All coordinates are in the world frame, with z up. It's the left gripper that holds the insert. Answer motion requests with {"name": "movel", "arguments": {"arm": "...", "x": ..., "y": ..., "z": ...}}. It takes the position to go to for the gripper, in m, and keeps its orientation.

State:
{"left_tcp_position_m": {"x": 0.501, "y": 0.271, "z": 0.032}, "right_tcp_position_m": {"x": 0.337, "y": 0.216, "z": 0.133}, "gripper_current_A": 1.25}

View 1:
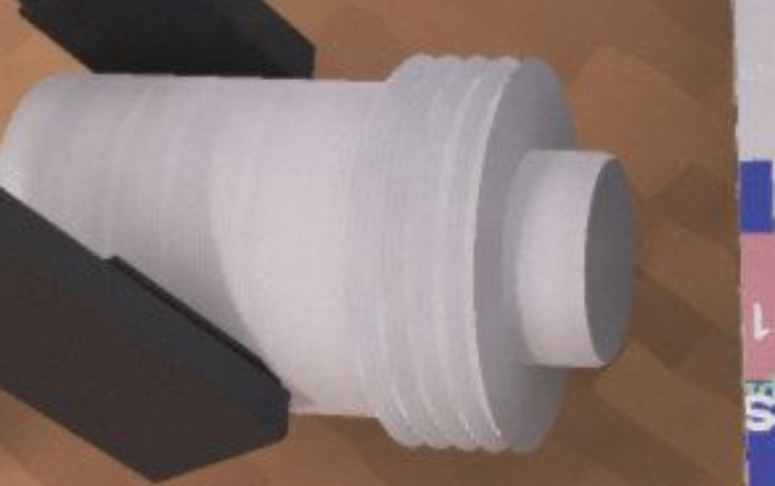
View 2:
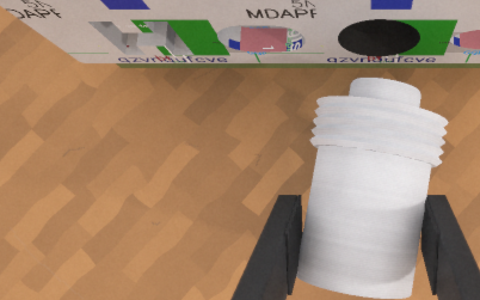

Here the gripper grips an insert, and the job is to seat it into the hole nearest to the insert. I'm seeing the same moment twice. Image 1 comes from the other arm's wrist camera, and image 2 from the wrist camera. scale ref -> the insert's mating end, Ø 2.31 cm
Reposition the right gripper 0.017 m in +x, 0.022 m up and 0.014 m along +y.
{"name": "movel", "arguments": {"arm": "right", "x": 0.354, "y": 0.230, "z": 0.155}}
